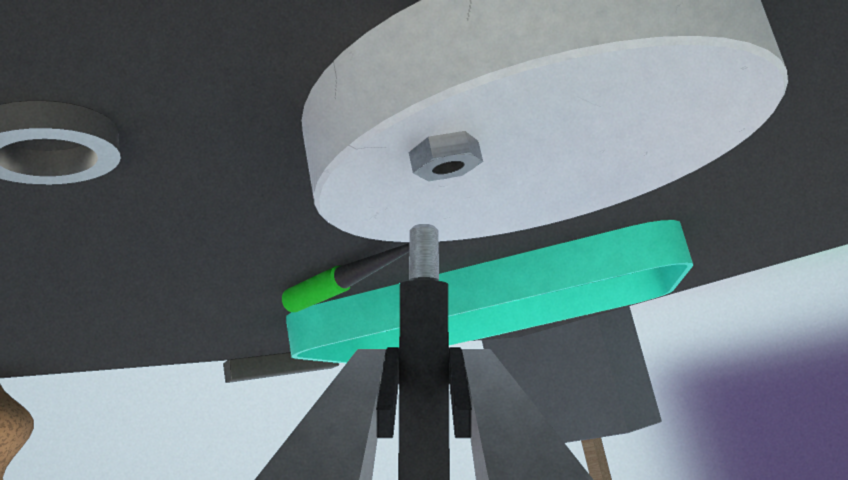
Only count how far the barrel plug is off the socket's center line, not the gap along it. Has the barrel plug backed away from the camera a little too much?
Yes
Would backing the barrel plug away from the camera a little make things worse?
Yes
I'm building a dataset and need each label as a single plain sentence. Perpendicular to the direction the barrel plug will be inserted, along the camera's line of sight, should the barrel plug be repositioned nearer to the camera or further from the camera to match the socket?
It should be repositioned nearer to the camera.
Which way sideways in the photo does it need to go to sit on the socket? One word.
right
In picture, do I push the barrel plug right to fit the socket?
Yes
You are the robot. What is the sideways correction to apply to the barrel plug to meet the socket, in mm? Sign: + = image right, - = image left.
+7 mm
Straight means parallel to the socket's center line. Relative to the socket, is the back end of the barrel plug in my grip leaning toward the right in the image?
No
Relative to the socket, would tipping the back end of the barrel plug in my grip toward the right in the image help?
Yes
